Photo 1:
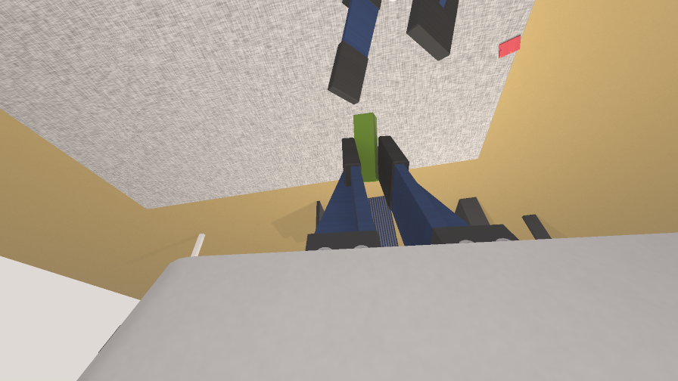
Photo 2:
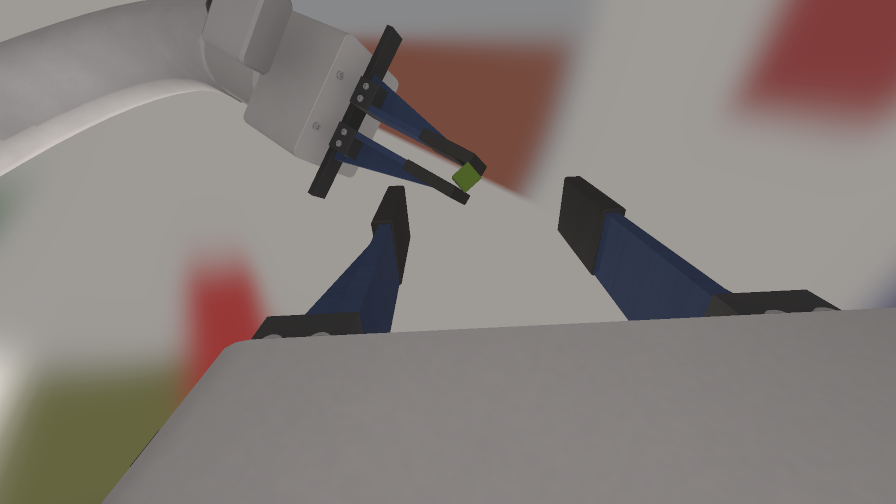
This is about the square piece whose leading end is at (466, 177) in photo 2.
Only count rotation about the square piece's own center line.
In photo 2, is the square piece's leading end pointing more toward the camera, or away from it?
toward

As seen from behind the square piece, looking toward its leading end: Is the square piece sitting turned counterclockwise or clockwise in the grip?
counterclockwise
